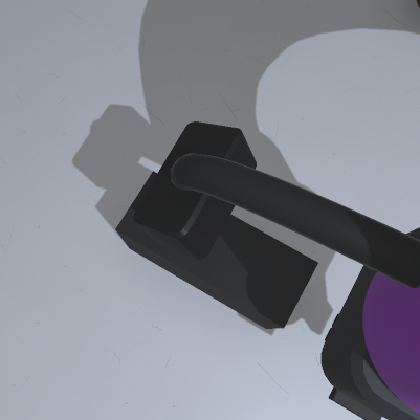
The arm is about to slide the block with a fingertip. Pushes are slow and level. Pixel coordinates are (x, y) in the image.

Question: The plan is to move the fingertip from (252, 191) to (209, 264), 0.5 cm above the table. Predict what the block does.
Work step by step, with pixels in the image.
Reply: In the image, it goes mostly down.
The center of mass is at (213, 255). Projected to the push's height, it's at (211, 261).
The push's line passes through the center of mass.
Pushing down, through the center of mass, slides it with almost no turn.
Answer: It slides along with almost no turn.
